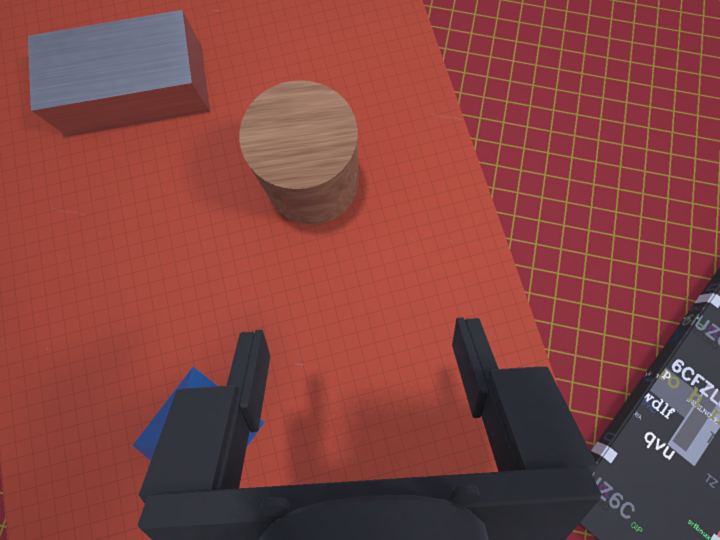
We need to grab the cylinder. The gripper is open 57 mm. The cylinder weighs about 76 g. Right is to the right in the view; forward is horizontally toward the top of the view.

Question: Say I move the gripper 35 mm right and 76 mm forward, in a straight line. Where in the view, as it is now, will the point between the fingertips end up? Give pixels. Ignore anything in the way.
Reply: [464, 109]

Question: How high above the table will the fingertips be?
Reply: 100 mm

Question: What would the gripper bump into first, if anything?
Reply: Nothing
